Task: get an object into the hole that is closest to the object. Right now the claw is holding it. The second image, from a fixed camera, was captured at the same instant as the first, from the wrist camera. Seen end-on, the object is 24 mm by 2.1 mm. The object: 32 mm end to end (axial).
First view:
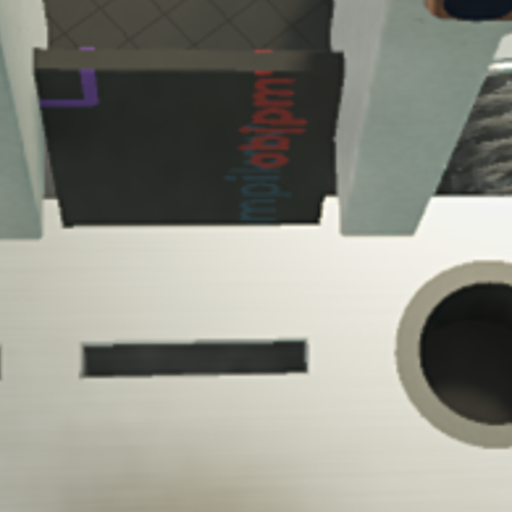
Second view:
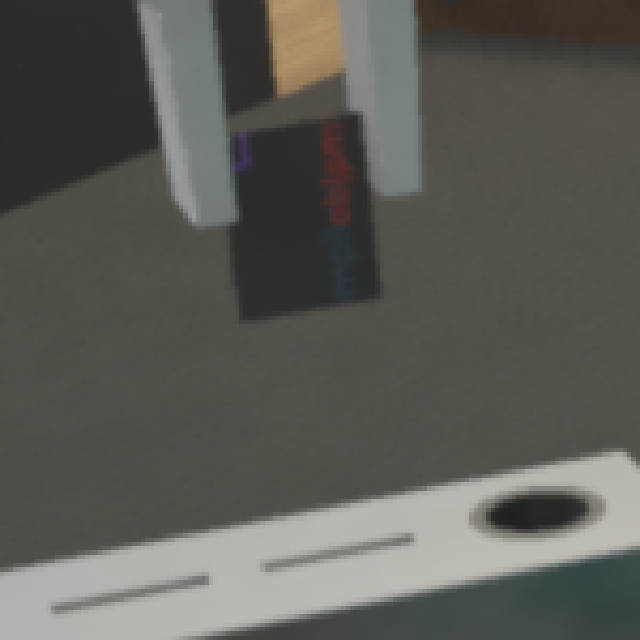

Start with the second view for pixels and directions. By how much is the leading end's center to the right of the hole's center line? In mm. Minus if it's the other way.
0
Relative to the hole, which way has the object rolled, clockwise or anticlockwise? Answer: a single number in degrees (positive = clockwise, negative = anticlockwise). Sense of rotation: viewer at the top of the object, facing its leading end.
0
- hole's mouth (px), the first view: [195, 357]
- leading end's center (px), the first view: [192, 217]
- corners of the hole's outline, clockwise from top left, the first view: [82, 344], [305, 340], [307, 371], [82, 375]
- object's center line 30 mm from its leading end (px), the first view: [191, 71]
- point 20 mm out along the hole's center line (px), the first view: [195, 299]
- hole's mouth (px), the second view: [338, 552]
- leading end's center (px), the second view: [310, 309]
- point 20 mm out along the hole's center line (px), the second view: [325, 441]
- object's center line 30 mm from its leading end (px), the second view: [290, 134]
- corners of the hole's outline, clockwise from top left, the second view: [261, 563], [409, 533], [414, 541], [266, 571]
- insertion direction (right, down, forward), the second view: [0.07, 0.95, 0.31]
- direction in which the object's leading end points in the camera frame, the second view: [0.07, 0.95, 0.31]
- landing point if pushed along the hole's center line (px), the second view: [337, 552]
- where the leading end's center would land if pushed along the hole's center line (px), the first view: [194, 359]
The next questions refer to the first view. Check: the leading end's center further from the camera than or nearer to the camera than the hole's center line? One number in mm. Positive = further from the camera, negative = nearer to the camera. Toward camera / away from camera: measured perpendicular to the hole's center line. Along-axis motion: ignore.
0
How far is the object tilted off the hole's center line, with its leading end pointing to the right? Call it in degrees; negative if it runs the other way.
0
